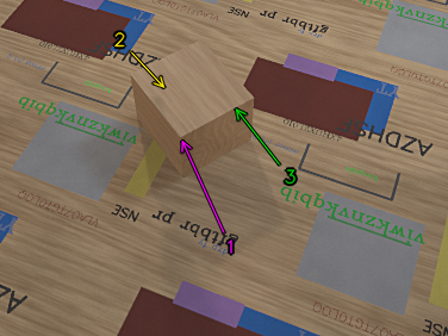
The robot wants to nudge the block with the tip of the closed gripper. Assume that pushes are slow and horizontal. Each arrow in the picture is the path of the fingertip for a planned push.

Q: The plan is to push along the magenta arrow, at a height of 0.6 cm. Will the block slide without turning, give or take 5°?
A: No

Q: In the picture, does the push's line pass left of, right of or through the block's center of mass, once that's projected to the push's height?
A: Left of it

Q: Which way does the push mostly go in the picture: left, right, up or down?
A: up

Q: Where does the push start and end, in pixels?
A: From (223, 232) to (182, 141)
